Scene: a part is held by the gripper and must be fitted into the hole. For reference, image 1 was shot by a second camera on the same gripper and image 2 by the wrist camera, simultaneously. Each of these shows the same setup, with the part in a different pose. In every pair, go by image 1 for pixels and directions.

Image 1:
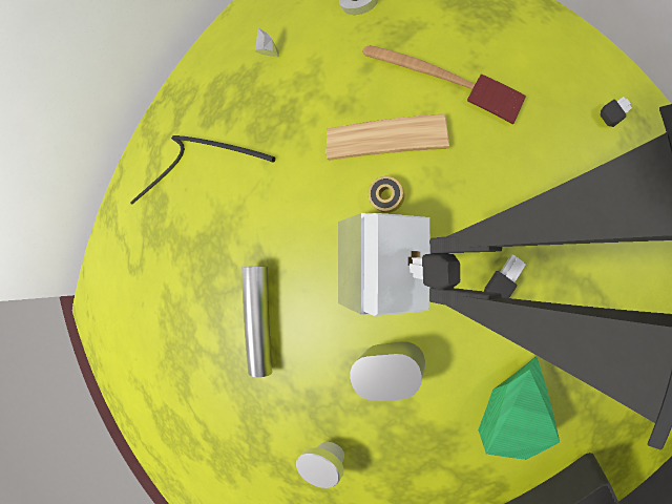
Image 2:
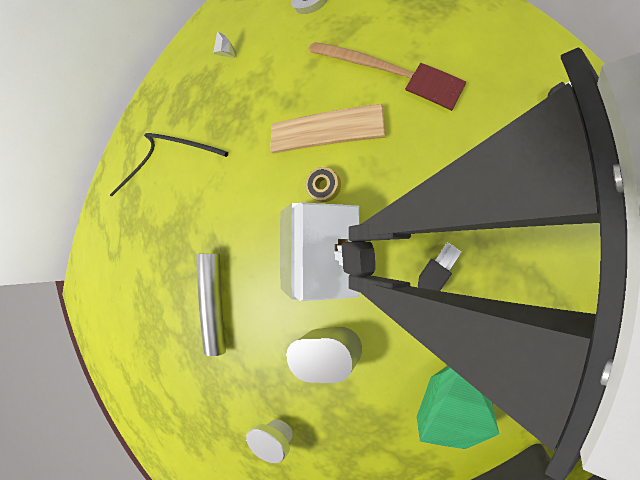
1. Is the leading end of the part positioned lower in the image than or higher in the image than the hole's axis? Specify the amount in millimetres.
3.6 mm lower
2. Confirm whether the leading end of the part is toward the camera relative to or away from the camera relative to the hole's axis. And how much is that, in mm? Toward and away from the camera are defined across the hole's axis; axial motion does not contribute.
1.7 mm toward
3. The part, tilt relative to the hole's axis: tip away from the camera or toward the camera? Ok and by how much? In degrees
3° away
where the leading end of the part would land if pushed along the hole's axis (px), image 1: (413, 266)
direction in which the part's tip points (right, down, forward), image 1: [-0.25, -0.06, 0.97]

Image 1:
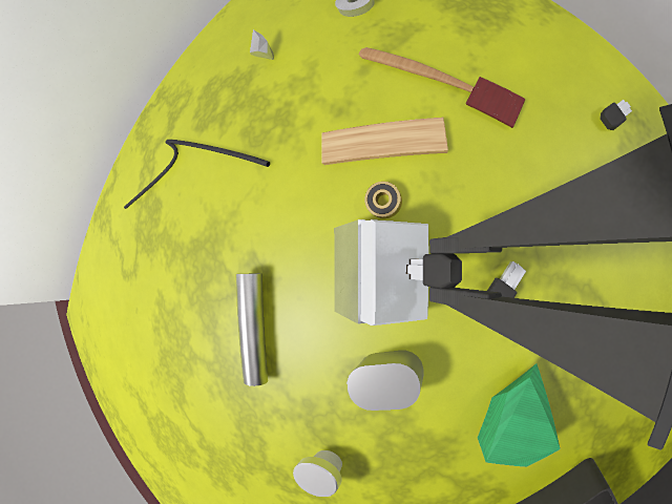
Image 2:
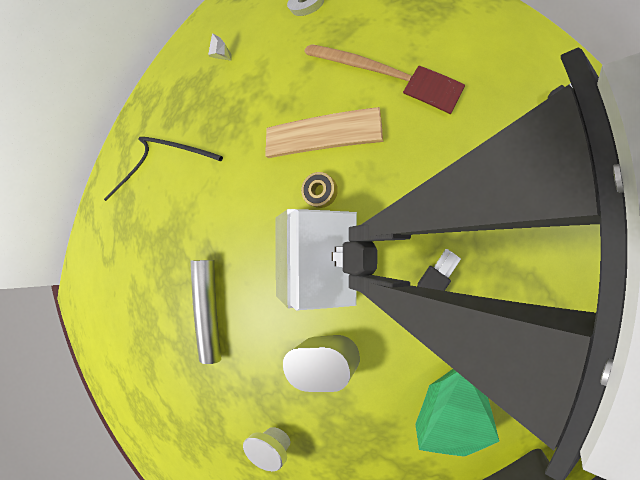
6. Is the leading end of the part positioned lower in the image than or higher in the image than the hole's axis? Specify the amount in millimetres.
0.1 mm lower
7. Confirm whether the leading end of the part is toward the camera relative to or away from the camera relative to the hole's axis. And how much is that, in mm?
0.1 mm away
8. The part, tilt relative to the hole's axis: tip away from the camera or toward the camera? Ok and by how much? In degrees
0°
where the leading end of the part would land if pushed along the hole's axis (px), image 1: (414, 269)
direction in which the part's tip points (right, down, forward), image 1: [-0.32, 0.00, 0.95]

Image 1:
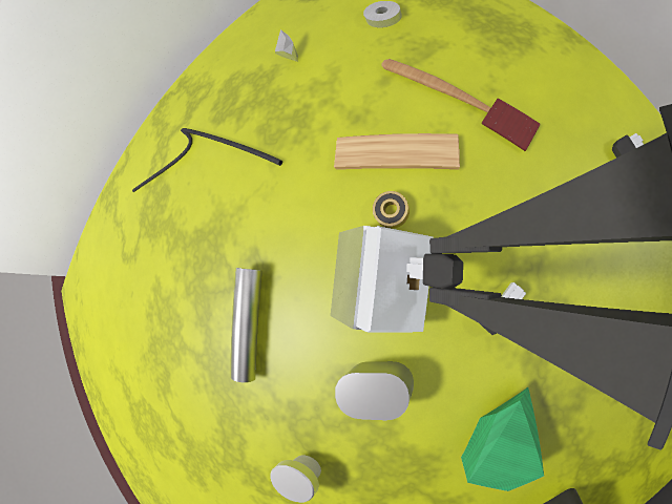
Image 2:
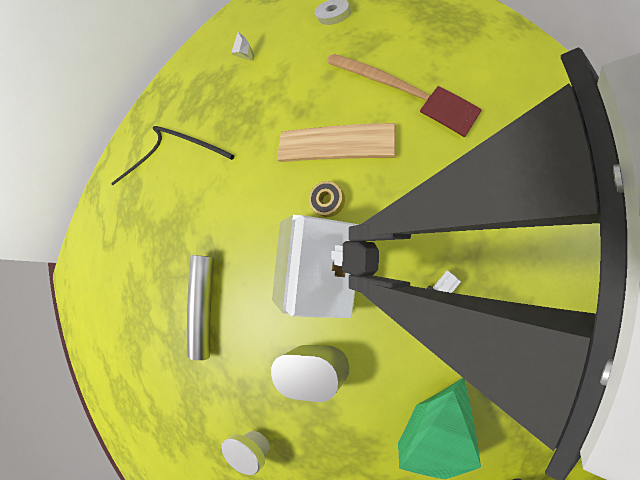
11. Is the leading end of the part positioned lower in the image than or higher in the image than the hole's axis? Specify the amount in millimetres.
7.4 mm higher
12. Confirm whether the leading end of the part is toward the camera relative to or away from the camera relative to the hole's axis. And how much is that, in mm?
1.7 mm toward
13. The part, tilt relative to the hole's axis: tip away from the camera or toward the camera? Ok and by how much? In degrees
4° toward
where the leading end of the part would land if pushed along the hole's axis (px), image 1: (413, 267)
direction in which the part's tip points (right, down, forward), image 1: [-0.38, -0.05, 0.93]

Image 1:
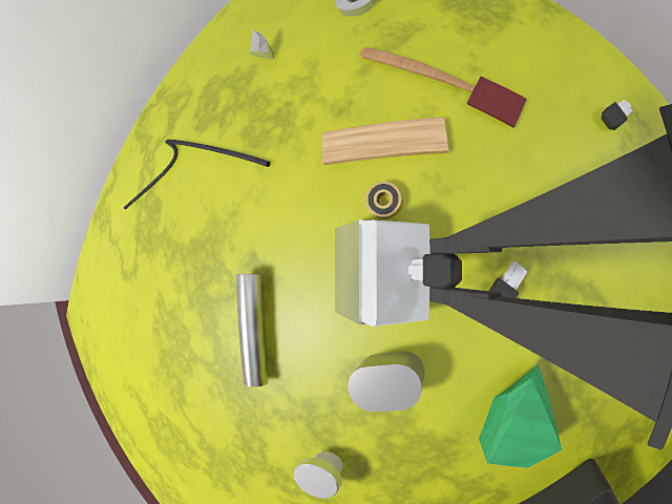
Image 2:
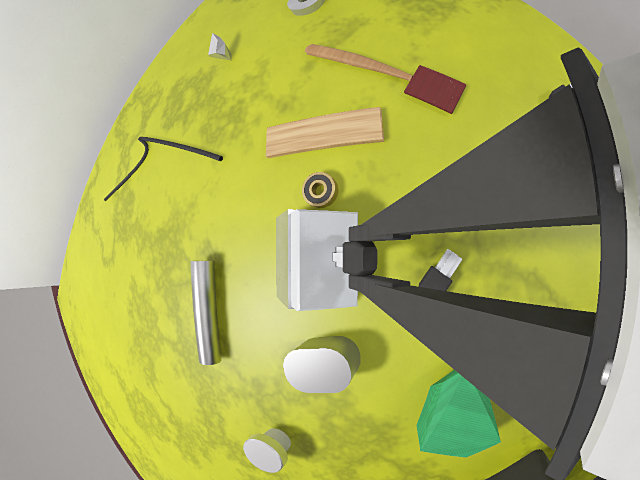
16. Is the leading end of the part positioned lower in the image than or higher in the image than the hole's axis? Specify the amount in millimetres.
0.0 mm
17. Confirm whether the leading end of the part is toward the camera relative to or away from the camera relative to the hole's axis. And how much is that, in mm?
0.0 mm
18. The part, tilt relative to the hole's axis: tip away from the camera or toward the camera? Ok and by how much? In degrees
0°
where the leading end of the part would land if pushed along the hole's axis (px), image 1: (415, 269)
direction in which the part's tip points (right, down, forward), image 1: [-0.32, 0.00, 0.95]

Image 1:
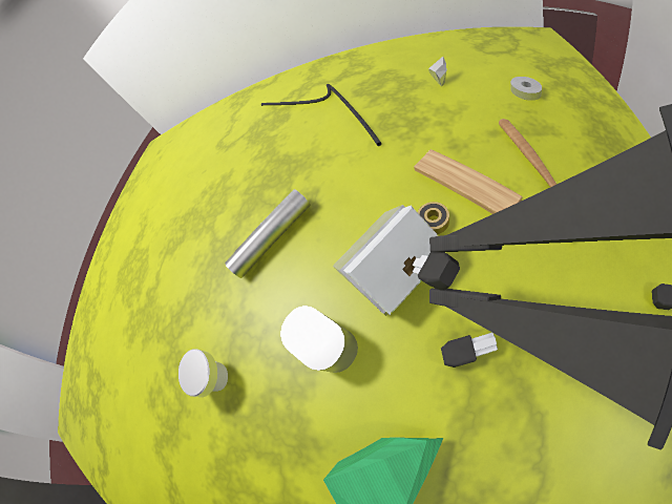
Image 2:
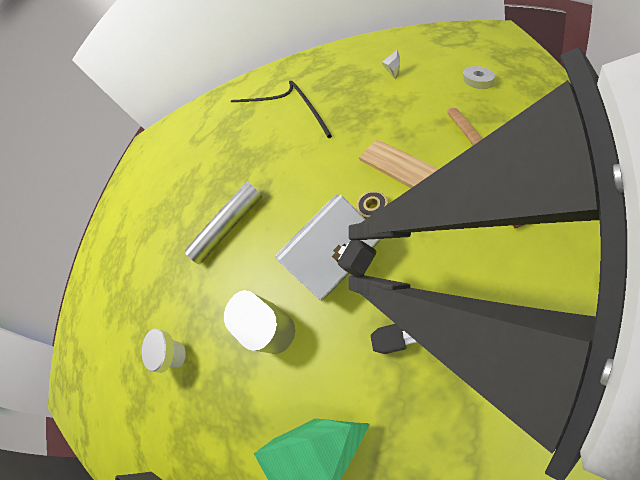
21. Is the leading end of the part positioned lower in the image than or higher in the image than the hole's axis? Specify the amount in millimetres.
1.0 mm higher
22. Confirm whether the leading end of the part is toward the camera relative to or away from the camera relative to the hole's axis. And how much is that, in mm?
1.1 mm away
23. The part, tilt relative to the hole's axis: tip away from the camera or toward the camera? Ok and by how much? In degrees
0°
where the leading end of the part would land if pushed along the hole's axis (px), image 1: (413, 265)
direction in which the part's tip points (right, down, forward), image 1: [-0.10, -0.08, 0.99]

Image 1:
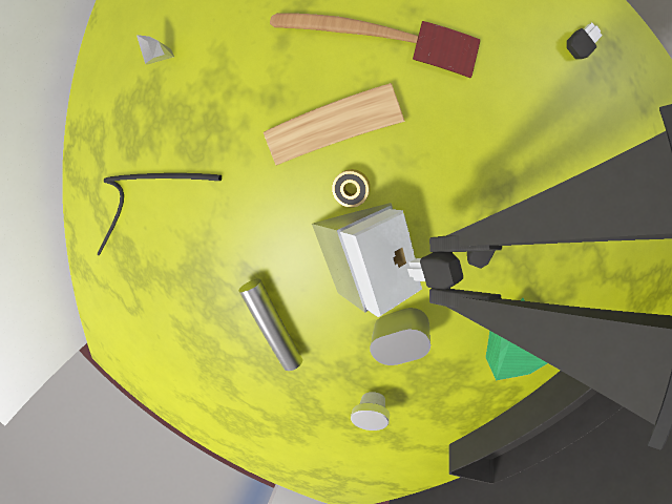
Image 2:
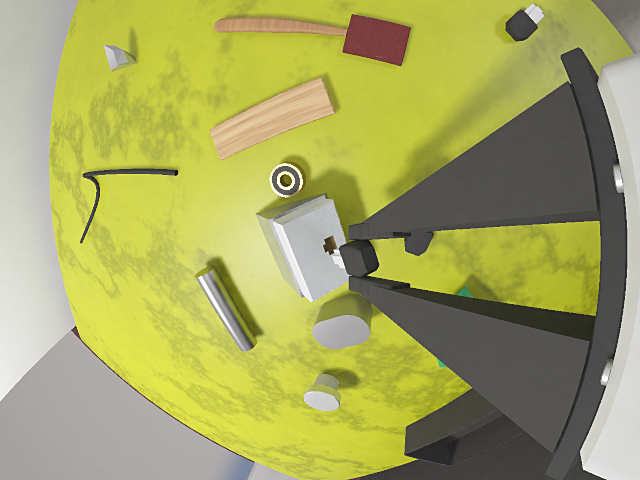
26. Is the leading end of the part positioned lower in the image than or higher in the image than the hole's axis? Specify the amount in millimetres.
3.9 mm lower
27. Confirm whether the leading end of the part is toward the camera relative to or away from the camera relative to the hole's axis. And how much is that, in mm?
1.5 mm toward
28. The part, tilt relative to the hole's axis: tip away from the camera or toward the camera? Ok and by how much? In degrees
10° away
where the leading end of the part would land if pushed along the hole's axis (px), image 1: (396, 262)
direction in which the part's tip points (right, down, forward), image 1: [-0.32, 0.00, 0.95]
